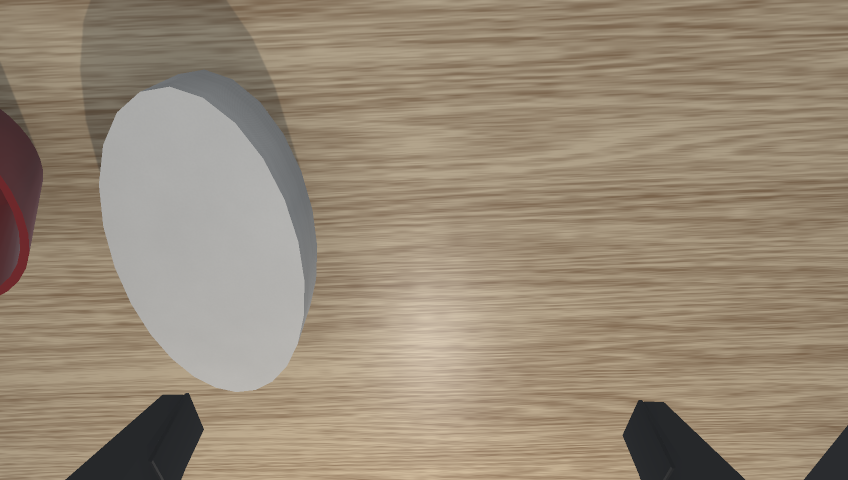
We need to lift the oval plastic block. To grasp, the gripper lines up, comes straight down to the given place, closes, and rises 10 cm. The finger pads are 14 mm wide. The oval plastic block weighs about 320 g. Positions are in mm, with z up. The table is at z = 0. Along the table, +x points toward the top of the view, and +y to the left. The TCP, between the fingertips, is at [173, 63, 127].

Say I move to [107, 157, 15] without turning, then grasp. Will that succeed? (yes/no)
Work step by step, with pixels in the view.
Open fingertips: [149, 306] and [345, 310]
Their height above the table: 15 mm
Way in: clear.
The fingers overlap it by 15 mm from their tips.
Width at the pads: 81 mm
Once gripped, the pads press on it about 10° from head-on.
Weight: about 320 g
Center of mass: [222, 256], 35 mm horizontally from the middle of where it's gripped
The pads can hold that.
Answer: yes

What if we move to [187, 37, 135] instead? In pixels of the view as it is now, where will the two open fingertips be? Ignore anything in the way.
[284, 400] and [779, 407]

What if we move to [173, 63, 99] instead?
[238, 327] and [592, 333]

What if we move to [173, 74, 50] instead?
[254, 240] and [522, 245]

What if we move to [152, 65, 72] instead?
[269, 317] and [550, 322]

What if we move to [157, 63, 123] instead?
[220, 431] and [608, 436]

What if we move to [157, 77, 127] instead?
[161, 449] and [561, 454]
